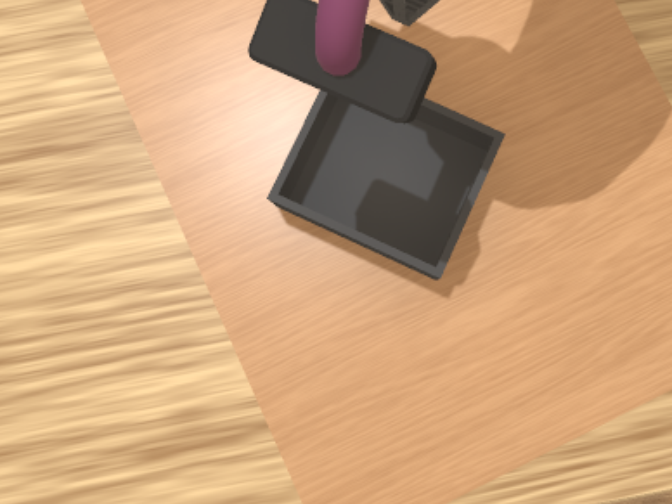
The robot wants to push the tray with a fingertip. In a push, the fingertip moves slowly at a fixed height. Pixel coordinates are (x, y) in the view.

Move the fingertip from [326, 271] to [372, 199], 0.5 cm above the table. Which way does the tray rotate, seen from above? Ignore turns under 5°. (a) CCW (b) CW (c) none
c
